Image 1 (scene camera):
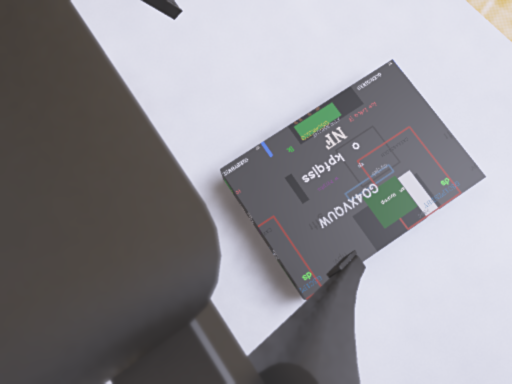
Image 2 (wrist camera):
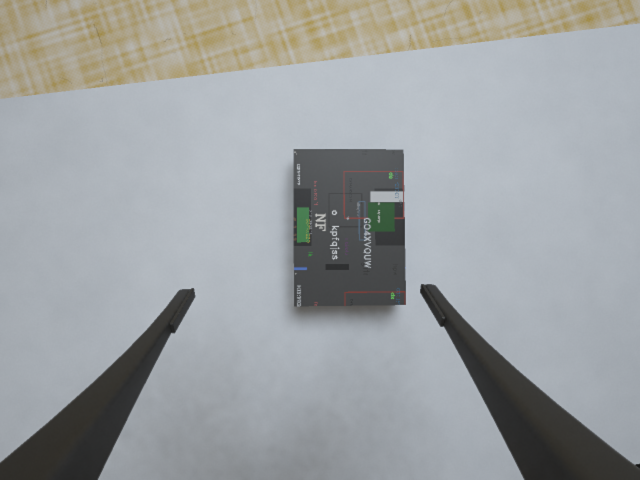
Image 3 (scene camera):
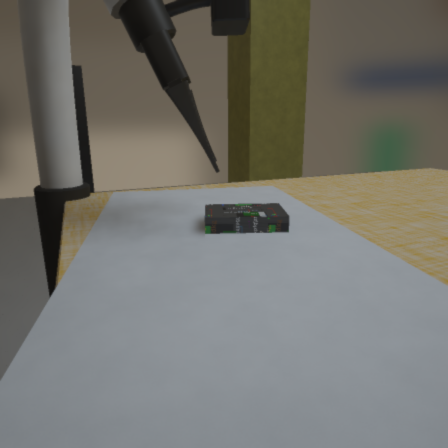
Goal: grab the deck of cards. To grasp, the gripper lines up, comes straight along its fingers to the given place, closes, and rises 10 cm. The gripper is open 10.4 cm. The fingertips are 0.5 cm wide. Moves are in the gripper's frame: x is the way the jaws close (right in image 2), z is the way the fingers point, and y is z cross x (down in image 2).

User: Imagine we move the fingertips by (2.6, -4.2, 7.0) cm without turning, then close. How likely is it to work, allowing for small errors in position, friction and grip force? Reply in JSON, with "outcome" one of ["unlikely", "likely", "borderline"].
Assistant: {"outcome": "unlikely"}
